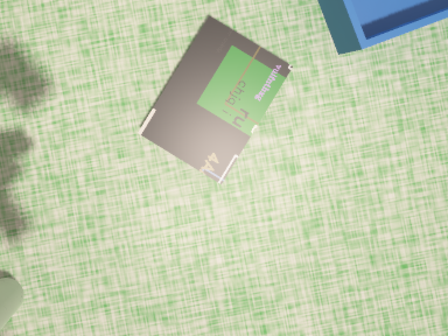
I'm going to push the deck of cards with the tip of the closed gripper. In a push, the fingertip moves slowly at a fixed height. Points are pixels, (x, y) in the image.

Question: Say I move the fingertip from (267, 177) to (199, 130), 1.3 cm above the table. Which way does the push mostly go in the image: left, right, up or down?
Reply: left

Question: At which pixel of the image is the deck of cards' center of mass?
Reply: (215, 99)

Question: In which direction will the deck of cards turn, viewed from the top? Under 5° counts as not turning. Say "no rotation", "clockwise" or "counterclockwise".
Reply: clockwise
